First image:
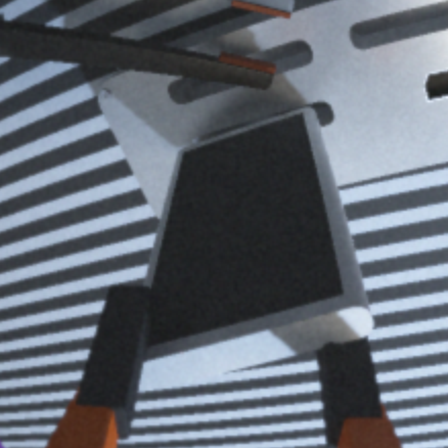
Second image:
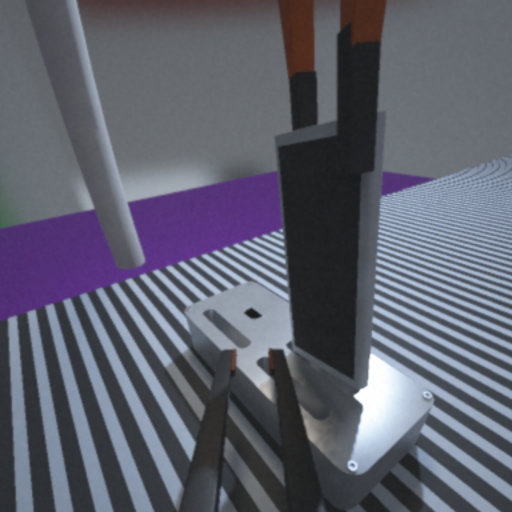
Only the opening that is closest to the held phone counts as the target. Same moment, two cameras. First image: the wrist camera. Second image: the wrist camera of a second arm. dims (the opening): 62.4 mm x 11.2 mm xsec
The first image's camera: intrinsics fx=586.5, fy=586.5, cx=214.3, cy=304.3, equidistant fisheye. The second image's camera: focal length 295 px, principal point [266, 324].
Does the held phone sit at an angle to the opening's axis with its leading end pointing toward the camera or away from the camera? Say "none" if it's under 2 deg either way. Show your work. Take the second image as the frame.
Leading end at [326, 364]
50 mm back along its center line: [325, 292]
If it were straight, that would be at [333, 298]
The difference has a component of 6.5 px away from the camera
At about 0.97 px/mm, that's 6.5 / 0.97 = 6.7 mm
Its back end leans asin(6.7 / 50) = 8° that way, so its leading end points toward the camera
Final answer: Toward
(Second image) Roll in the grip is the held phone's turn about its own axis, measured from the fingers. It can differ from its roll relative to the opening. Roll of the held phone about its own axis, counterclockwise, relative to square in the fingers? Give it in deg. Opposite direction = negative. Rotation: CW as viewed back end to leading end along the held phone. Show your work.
Across its leading end, its midline runs from [295, 346] to [365, 387]
Square in the fingers, that would run from [309, 341] to [349, 395]
So it's rolled about 22° counterclockwise
Final answer: +22
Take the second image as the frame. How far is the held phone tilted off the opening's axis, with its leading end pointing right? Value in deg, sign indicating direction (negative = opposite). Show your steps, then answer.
Leading end at [326, 364]
50 mm back along its center line: [325, 292]
If it were straight, that would be at [333, 298]
The difference has a component of 8.6 px left
At about 1.87 px/mm, that's 8.6 / 1.87 = 4.6 mm
Its back end leans asin(4.6 / 50) = 5° that way, so its leading end points right
Final answer: +5
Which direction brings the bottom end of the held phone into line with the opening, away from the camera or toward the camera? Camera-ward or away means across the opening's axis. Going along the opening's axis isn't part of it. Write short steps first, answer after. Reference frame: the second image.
The second image: leading end at [326, 364], opening at [320, 364]
The first image: leading end at [246, 137], opening at [261, 130]
Let g be the gap along the axis, d the offset away from the second image's camera, and s the offset to the right in the second image
s ≈ 4.1 mm
In the second image it looks 0.5 mm out along the axis: 0.71 g + 0.71 d - 0.01 s = 0.5
In the first image it looks -4.8 mm across the axis (right is positive): 0.99 d - 0.17 s = -4.8
Solving: g = 4.9 mm, d = -4.1 mm
Final answer: Away
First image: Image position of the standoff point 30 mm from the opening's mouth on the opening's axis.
[249, 160]
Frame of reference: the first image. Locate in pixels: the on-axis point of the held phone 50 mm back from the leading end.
[245, 193]
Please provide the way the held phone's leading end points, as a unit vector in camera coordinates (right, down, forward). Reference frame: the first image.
[0.05, -0.62, 0.78]
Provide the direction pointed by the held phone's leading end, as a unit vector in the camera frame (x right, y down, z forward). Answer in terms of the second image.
[0.11, 0.87, 0.48]
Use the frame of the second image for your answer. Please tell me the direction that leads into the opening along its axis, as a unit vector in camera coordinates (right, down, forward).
[0.05, 0.79, 0.61]
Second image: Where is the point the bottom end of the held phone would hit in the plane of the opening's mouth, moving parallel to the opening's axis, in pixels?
[326, 370]
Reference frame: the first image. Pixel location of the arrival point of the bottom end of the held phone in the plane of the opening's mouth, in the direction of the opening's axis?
[248, 133]
